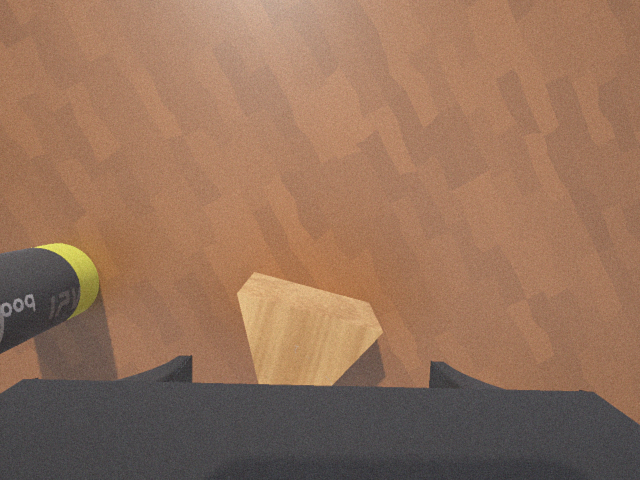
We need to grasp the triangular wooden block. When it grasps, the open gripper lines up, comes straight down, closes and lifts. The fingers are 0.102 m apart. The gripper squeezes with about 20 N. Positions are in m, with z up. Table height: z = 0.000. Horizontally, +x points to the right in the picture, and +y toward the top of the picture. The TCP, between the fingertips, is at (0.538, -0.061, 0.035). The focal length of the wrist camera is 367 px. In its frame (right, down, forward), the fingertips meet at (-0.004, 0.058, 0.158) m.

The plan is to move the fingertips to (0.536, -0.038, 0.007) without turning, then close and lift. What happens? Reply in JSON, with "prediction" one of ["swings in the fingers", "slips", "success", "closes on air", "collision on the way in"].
{"prediction": "success"}

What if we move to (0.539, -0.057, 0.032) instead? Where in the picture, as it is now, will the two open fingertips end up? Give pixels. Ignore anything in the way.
(195, 360) and (428, 365)

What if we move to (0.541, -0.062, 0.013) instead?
(213, 353) and (420, 358)

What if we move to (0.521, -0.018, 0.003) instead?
(175, 261) and (378, 266)

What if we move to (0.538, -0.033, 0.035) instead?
(189, 309) and (431, 315)

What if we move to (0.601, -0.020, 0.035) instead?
(339, 279) and (582, 286)
